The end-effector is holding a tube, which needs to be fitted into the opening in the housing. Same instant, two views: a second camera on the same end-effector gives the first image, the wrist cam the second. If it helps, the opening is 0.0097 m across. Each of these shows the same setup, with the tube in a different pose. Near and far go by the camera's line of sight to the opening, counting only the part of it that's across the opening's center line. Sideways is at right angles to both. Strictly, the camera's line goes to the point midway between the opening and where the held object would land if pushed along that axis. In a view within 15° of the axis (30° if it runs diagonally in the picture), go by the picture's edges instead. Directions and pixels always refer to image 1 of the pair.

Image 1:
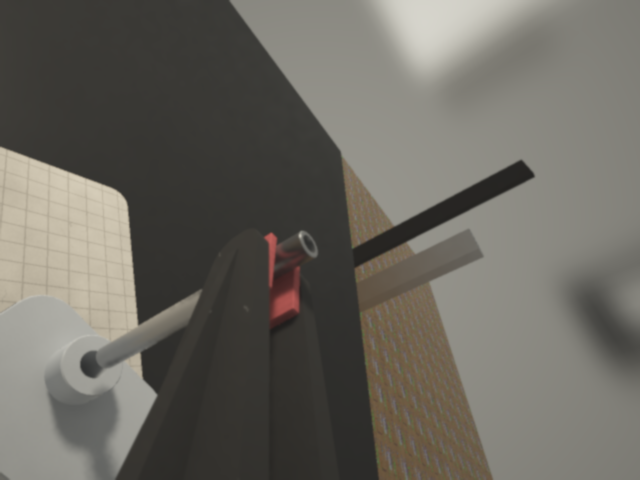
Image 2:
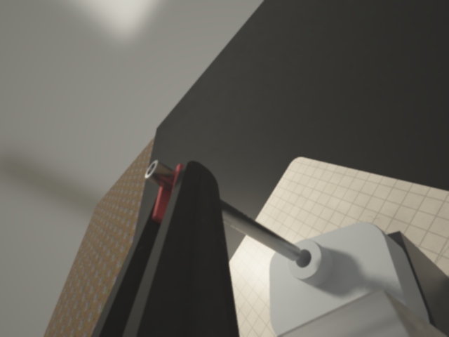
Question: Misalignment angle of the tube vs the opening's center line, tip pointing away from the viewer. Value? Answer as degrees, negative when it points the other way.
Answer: 0
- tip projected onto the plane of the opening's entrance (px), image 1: (93, 364)
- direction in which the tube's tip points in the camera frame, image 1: [-0.81, 0.45, 0.36]
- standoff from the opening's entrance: 7.6 mm

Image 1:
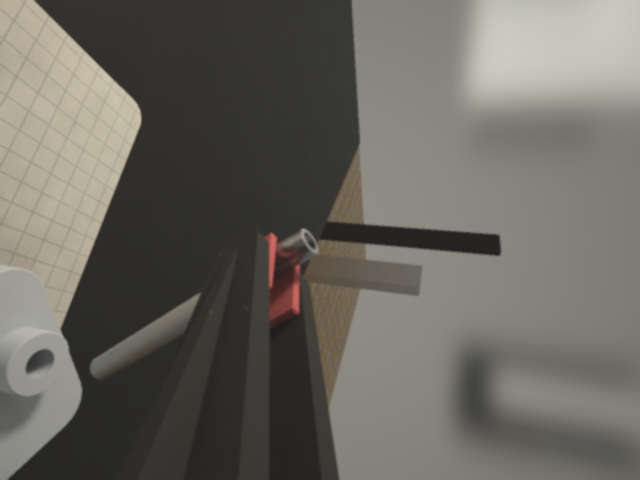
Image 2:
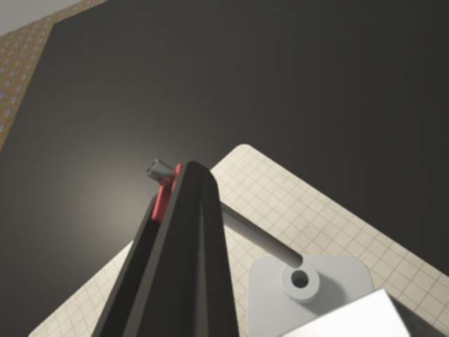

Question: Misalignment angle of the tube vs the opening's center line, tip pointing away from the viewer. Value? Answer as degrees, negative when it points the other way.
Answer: 22
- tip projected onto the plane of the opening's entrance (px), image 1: (49, 356)
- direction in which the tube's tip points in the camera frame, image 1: [-0.81, 0.49, 0.31]
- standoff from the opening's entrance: 22.6 mm

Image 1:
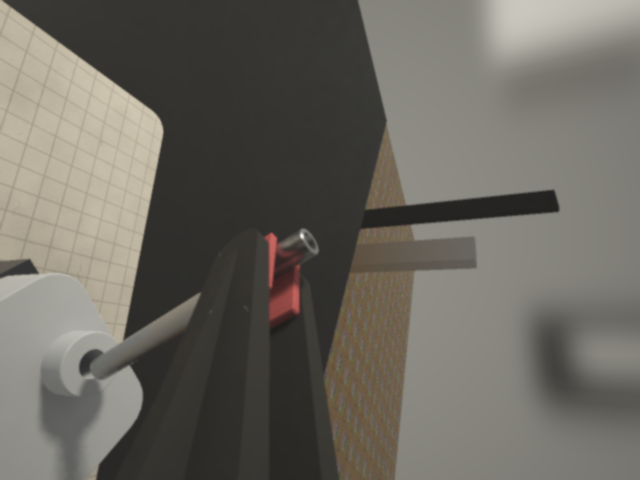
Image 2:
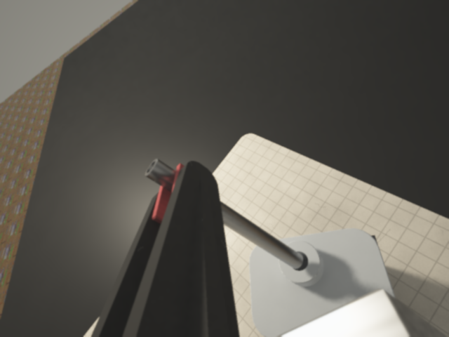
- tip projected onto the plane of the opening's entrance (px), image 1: (89, 367)
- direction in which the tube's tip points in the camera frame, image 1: [-0.81, 0.49, 0.31]
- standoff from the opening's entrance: 5.7 mm

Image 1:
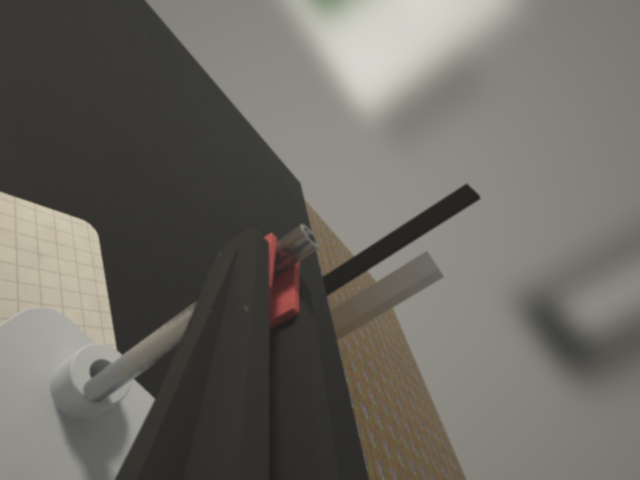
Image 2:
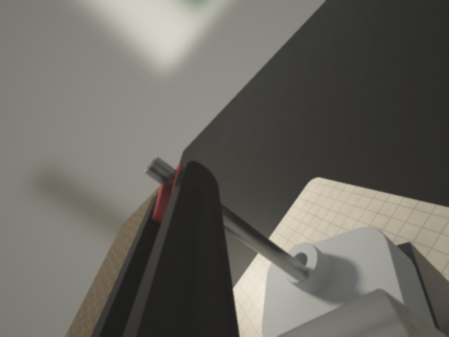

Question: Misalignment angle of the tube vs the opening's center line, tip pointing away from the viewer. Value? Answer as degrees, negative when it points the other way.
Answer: 0
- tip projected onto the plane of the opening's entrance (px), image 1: (95, 390)
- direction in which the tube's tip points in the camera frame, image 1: [-0.79, 0.56, 0.23]
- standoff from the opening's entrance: 0.2 mm
